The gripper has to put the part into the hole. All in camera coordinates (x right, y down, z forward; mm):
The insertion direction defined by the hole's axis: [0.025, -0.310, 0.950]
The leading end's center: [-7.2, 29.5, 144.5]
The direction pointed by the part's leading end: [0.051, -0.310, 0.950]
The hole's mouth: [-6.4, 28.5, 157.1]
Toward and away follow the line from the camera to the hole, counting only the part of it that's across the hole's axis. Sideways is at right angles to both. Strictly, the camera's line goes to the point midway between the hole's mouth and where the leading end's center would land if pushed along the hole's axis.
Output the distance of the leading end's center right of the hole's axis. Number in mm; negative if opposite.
-1
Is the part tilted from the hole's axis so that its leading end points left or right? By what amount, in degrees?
right, 1 degree
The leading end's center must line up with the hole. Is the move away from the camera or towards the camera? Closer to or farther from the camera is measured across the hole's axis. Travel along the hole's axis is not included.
away
